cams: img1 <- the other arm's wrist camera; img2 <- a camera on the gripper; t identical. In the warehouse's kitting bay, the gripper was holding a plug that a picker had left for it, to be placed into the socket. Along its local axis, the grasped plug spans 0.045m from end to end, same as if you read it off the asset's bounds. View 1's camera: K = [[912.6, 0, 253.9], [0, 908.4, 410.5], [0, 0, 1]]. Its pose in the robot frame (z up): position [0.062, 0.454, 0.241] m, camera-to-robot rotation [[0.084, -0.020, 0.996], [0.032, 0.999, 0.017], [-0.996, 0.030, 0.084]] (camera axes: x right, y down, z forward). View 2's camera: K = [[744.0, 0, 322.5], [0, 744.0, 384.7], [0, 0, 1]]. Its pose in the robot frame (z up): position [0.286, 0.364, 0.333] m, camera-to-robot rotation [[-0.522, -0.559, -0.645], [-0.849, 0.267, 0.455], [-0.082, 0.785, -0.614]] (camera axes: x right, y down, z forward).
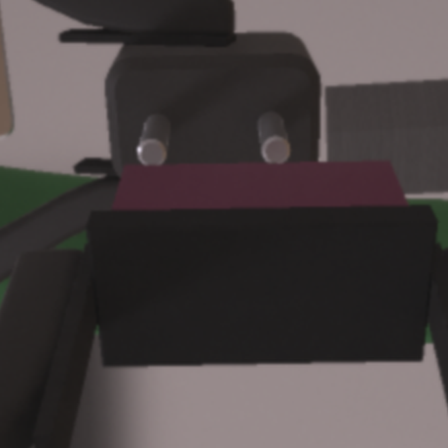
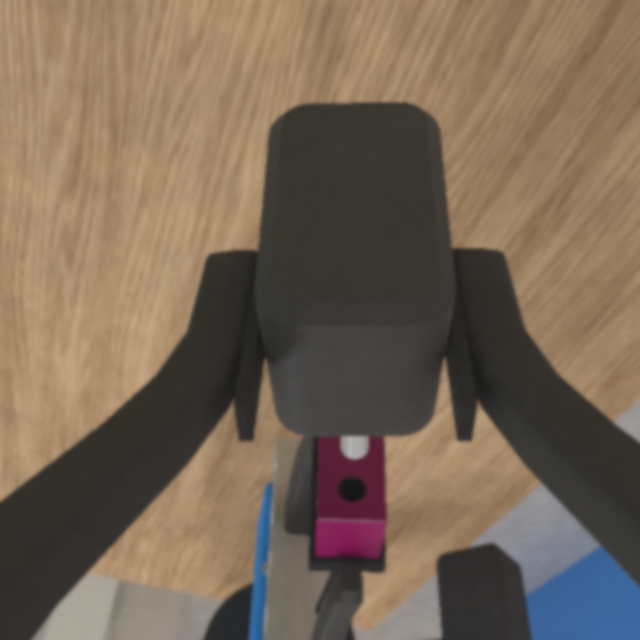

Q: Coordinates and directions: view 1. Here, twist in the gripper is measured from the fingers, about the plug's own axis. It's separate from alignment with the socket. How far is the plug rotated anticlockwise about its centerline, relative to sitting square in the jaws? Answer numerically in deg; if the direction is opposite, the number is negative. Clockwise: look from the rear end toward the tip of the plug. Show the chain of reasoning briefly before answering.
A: Across its tip, its midline runs from (138, 154) to (289, 151)
Square in the fingers, that would run from (138, 154) to (289, 151)
So it's rolled about 0°
Final answer: 0
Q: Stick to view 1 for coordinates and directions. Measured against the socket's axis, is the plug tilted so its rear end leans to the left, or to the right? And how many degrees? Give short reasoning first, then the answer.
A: Tip at (214, 152)
30 mm back along its center line: (214, 108)
If it were straight, that would be at (217, 99)
The difference has a component of 2.6 px to the left
At about 5.55 px/mm, that's 2.6 / 5.55 = 0.5 mm
Its rear end leans asin(0.5 / 30) = 1° that way, so its tip points to the right
Final answer: 1° left
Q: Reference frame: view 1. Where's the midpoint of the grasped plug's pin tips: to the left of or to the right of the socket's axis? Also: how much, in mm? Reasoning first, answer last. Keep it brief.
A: Tip at (214, 152), socket at (257, 213)
Gap along the axis ≈ 27.6 mm
Pushed straight in, it lands at (210, 222)
Its miss has a component of 47.6 px to the left
Scale that way ≈ 7.86 px/mm
Offset = 47.6 / 7.86 = 6.1 mm
Final answer: 6.1 mm left
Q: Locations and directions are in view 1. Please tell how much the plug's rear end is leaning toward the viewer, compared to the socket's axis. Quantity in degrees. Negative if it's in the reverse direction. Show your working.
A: Tip at (214, 152)
30 mm back along its center line: (214, 108)
If it were straight, that would be at (217, 99)
The difference has a component of 9.6 px away from the viewer
At about 5.62 px/mm, that's 9.6 / 5.62 = 1.7 mm
Its rear end leans asin(1.7 / 30) = 3° that way, so its tip points toward the viewer
Final answer: -3
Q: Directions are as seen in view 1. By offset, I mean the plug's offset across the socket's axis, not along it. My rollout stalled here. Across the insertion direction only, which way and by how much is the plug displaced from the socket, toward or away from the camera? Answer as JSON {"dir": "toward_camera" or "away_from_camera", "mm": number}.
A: {"dir": "away_from_camera", "mm": 1.2}
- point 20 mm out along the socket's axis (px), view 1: (254, 161)
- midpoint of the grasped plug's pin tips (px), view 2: (354, 397)
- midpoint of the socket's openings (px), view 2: (352, 446)
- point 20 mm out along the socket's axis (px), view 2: (357, 392)
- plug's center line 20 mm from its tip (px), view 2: (354, 324)
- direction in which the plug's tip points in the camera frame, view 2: [0.04, 0.54, 0.84]
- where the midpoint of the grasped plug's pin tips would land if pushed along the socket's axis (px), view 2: (346, 473)
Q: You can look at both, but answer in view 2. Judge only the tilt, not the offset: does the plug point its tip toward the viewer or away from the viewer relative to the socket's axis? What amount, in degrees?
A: 1° away
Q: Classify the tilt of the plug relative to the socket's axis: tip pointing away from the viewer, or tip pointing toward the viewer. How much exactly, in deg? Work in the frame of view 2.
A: 1° away
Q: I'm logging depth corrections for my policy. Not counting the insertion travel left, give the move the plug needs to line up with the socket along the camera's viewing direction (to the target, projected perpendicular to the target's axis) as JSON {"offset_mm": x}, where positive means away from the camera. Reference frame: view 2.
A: {"offset_mm": 6.2}
